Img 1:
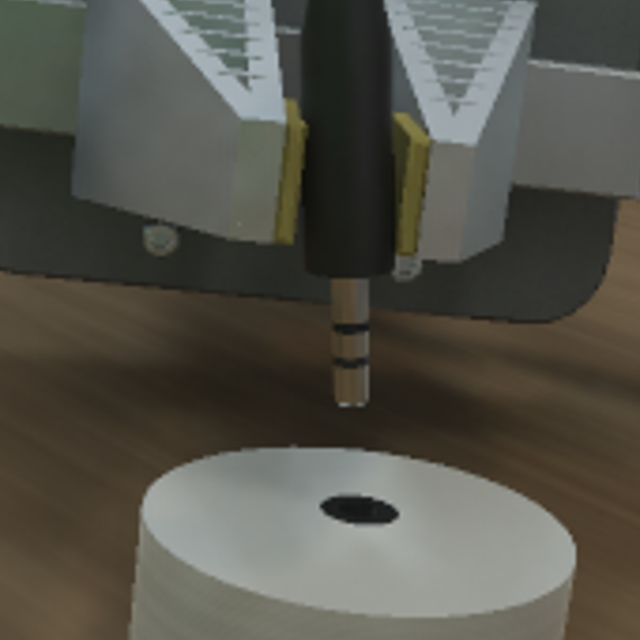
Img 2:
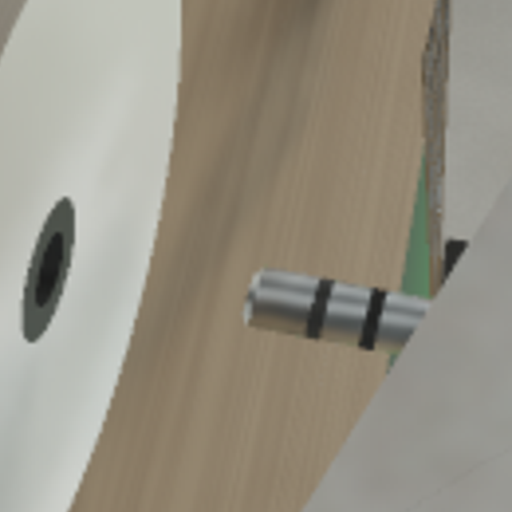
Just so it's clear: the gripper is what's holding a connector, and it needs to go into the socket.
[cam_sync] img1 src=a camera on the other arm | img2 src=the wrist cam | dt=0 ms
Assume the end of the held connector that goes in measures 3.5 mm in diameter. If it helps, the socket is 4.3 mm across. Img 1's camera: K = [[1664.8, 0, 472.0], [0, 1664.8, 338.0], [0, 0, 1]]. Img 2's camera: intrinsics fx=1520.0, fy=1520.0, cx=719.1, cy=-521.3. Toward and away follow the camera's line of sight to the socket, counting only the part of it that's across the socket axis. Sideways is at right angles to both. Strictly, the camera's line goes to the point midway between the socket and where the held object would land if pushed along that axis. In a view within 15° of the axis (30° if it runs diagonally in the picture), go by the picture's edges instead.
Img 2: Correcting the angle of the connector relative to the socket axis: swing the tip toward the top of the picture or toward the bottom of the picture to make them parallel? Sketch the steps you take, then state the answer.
Tip at (249,294)
10 mm back along its center line: (400,324)
If it were straight, that would be at (403,305)
The difference has a component of 18.9 px toward the bottom of the picture
At about 17.59 px/mm, that's 18.9 / 17.59 = 1.1 mm
Its tail end leans asin(1.1 / 10) = 6° that way, so its tip points toward the top of the picture
Answer: Down

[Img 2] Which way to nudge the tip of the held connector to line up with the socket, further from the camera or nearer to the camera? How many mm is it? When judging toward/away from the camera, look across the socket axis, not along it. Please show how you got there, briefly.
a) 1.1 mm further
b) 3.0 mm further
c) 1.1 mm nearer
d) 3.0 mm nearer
Img 2: tip at (249,294), socket at (49,268)
Img 1: tip at (351,403), socket at (359,510)
Let g be the gap along the axis, d the offset away from img 2's camera, and s the offset downward in img 2
s ≈ 0.6 mm
In img 2 it looks 12.5 mm out along the axis: 0.96 g + 0.29 d = 12.5
In img 1 it looks 10.5 mm out along the axis: 0.93 g - 0.3 d + 0.2 s = 10.5
Solving: g = 12.1 mm, d = 3.0 mm
Answer: d

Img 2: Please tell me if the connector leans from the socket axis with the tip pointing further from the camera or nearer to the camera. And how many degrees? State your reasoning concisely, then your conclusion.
If it were straight, the connector would be seen about 79° from end-on
It's seen about 84° from end-on
Its tail end leans 84 - 79 = 5° further from the camera, so its tip points nearer to the camera
Answer: Nearer, 5°
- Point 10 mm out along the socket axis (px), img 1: (371,419)
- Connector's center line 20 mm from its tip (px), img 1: (348,207)
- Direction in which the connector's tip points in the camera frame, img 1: [0.00, 0.96, 0.27]
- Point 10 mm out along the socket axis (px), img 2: (208,280)
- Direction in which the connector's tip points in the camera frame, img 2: [-0.97, -0.23, -0.06]
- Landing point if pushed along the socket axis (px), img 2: (61,280)
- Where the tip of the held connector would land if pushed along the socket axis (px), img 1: (337,515)

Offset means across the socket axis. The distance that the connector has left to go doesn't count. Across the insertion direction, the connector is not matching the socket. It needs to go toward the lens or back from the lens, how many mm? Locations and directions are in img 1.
Back from the lens, 2.2 mm.
